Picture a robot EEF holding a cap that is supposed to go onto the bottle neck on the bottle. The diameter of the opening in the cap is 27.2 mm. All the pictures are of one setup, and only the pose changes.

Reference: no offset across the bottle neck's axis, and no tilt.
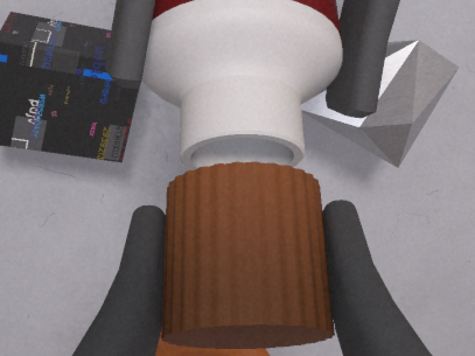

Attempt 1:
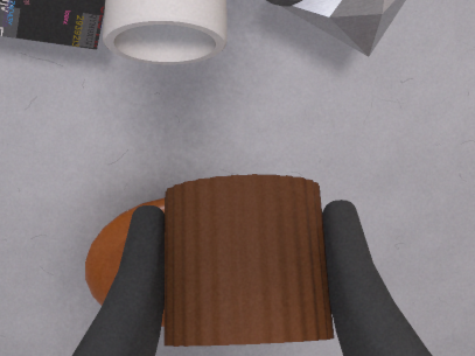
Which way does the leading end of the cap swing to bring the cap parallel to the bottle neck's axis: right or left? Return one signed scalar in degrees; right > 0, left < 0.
1.5
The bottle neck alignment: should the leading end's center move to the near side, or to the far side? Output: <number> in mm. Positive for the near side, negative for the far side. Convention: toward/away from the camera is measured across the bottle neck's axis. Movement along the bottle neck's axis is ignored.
4.7
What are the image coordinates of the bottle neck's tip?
(165, 44)

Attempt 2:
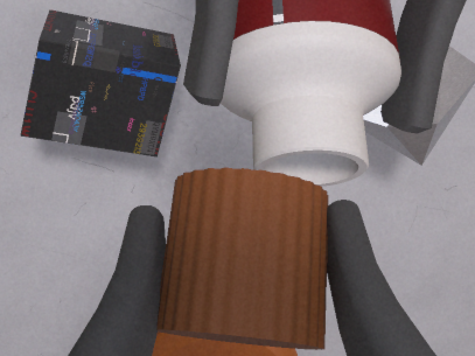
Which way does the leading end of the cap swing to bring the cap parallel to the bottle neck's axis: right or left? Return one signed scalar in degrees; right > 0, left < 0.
-6.2
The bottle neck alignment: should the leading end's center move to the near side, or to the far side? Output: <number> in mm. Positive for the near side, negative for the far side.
-15.4
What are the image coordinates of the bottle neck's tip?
(310, 170)

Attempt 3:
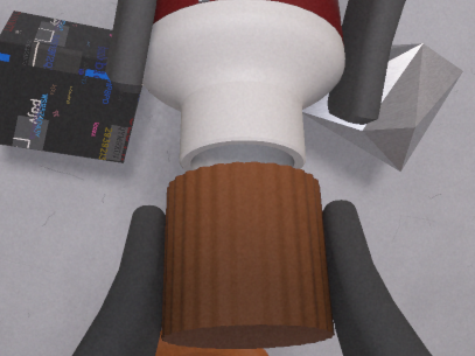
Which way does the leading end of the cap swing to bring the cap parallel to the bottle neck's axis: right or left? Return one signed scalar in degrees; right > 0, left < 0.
0.7
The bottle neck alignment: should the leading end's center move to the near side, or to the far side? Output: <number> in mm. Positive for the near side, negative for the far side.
0.4
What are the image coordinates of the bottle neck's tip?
(242, 164)

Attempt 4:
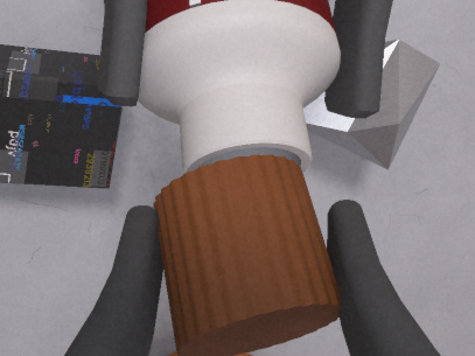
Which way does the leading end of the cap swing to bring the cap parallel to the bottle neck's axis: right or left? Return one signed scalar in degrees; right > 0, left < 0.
6.7
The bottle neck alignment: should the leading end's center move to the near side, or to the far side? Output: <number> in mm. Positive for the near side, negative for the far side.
3.8
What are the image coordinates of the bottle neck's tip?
(248, 169)

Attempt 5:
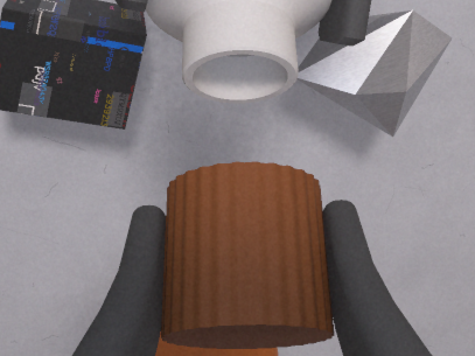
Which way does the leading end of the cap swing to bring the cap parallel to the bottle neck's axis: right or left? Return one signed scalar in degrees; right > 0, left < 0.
-0.2
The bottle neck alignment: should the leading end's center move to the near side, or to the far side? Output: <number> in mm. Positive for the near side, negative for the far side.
-0.1
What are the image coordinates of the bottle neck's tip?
(240, 78)

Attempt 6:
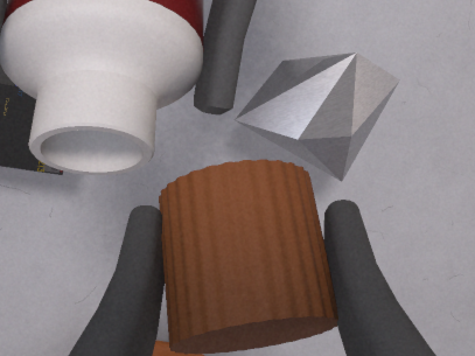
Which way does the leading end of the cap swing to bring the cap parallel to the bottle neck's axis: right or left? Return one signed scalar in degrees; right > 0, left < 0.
6.8
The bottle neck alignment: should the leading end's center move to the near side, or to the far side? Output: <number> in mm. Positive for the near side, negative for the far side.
-4.3
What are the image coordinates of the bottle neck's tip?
(92, 152)
